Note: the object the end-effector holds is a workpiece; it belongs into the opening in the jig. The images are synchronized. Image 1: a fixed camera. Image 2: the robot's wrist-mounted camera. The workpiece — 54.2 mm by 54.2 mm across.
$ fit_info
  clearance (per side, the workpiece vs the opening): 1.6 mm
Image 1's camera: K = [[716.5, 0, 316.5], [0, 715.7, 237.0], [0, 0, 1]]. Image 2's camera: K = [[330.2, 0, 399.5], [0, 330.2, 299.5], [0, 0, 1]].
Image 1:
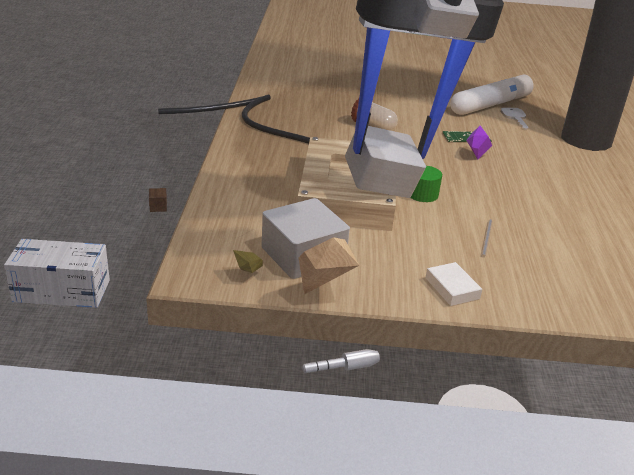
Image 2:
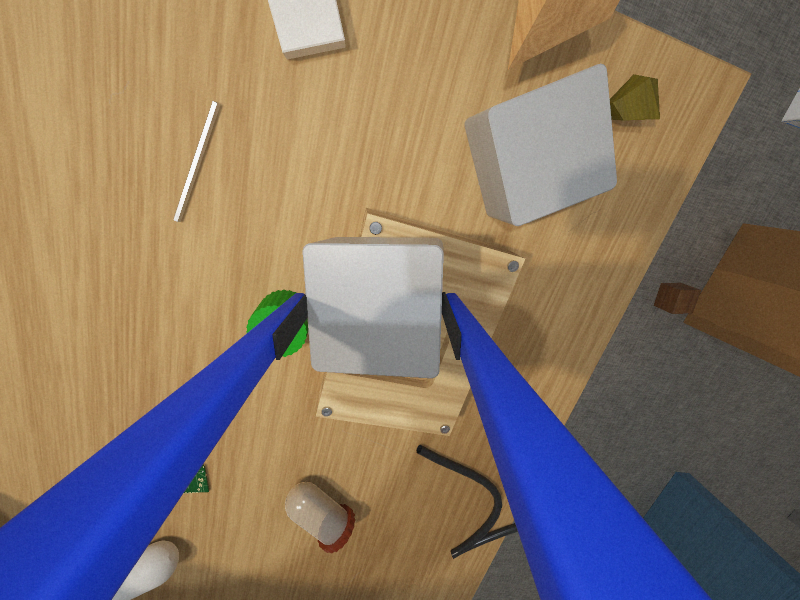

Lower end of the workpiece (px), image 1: (377, 176)
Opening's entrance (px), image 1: (359, 169)
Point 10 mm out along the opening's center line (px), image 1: (360, 160)
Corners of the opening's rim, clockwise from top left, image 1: (331, 153), (389, 159), (389, 187), (327, 181)
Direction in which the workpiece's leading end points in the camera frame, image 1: [-0.33, 0.75, 0.57]
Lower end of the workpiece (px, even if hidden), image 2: (386, 292)
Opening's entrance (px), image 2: (399, 338)
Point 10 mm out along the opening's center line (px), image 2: (401, 347)
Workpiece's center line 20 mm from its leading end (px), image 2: (379, 303)
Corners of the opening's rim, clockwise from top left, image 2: (362, 279), (463, 303), (431, 389), (337, 372)
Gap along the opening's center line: 9.3 mm
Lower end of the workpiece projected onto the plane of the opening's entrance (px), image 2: (384, 286)
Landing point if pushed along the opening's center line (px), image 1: (375, 185)
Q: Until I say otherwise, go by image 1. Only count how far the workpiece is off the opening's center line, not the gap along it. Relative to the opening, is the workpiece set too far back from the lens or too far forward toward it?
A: Too far forward toward the lens, 27.2 mm.
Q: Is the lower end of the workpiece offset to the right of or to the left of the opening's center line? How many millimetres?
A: 17.1 mm right
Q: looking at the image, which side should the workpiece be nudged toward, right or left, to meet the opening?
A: left
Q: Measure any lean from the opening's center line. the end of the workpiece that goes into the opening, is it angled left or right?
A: left
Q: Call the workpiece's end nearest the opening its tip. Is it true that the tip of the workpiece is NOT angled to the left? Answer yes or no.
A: no
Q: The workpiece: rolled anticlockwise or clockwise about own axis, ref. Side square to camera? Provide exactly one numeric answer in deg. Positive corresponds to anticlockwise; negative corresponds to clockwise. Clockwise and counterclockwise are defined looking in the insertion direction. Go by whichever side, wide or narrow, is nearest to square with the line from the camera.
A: 28
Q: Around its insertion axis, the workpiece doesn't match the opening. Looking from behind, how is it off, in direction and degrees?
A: Counter-clockwise by 17°
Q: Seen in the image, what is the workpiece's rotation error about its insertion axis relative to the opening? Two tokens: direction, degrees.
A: anticlockwise 17
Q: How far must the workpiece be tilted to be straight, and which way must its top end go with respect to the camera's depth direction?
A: 2 degrees, top end away from the camera
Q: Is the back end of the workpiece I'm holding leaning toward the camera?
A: Yes.
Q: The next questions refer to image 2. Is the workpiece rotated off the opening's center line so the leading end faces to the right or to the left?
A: Right
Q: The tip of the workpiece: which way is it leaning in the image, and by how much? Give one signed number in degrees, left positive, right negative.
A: -12°
